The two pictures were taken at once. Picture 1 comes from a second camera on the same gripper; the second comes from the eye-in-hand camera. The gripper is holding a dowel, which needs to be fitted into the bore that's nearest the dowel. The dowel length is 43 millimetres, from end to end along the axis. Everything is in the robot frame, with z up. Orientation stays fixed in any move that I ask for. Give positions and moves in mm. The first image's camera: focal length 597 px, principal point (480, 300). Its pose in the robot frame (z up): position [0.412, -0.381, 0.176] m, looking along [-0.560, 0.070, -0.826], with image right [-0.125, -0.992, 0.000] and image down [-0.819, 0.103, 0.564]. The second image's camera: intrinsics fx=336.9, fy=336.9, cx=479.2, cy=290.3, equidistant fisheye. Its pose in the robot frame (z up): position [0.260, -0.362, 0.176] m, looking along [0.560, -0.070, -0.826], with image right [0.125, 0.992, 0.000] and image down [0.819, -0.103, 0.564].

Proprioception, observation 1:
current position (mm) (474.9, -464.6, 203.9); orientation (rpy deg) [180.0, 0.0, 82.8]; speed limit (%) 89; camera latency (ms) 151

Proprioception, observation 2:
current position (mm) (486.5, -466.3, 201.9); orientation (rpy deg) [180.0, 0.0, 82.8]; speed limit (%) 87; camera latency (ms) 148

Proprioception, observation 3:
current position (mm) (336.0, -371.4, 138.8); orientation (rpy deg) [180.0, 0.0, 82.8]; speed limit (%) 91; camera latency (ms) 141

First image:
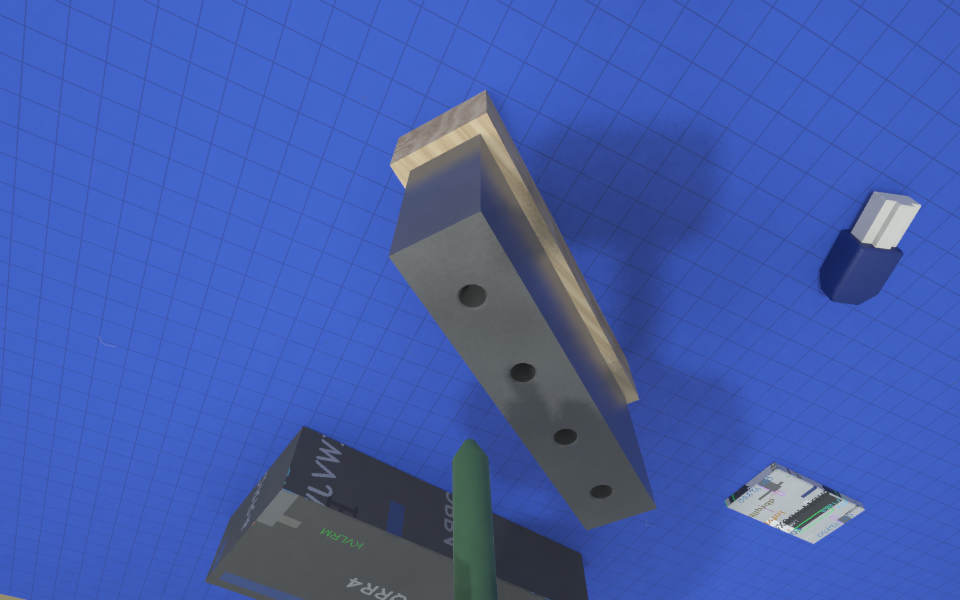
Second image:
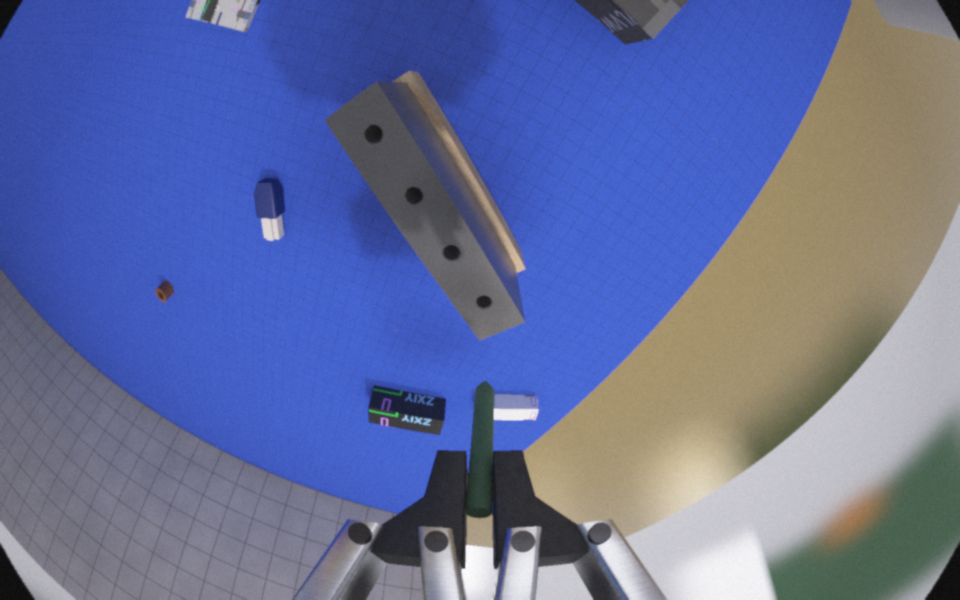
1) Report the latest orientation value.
[180.0, 0.0, 82.8]

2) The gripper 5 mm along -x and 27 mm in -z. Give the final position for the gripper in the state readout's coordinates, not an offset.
(331.0, -371.4, 111.8)
